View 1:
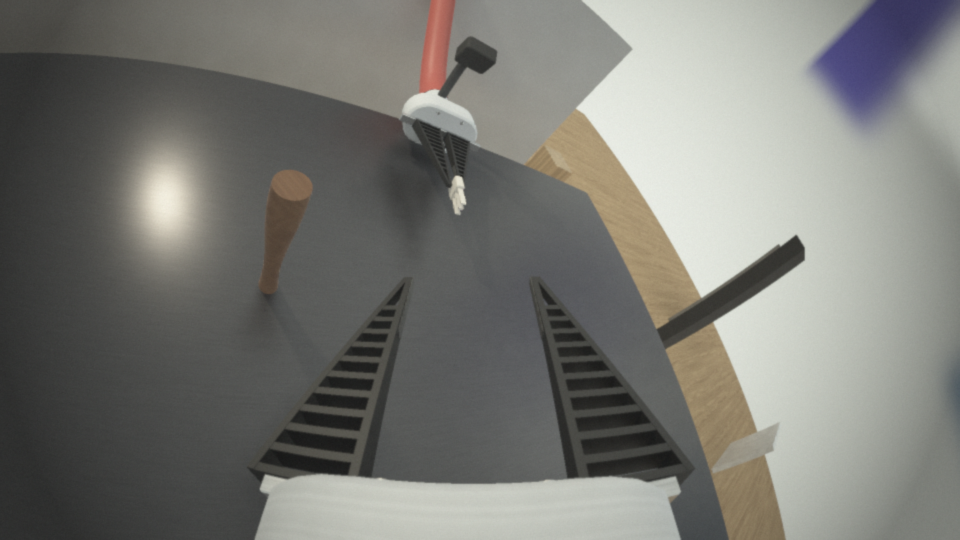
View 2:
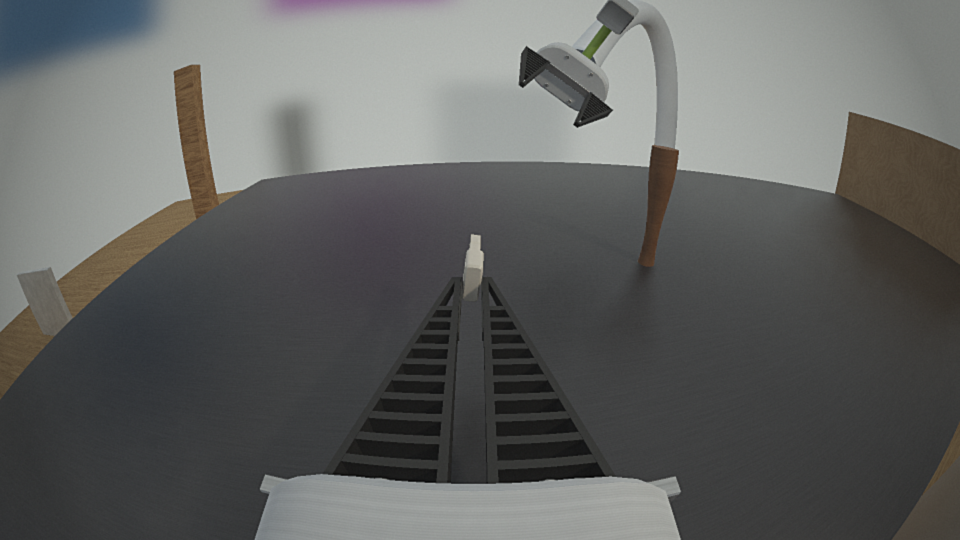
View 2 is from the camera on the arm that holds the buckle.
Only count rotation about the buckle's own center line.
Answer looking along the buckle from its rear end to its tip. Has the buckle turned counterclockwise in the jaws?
no
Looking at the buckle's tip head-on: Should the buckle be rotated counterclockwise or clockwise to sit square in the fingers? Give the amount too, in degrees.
8° clockwise
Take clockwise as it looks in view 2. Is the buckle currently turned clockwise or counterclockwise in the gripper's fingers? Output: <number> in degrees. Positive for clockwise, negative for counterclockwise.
+8
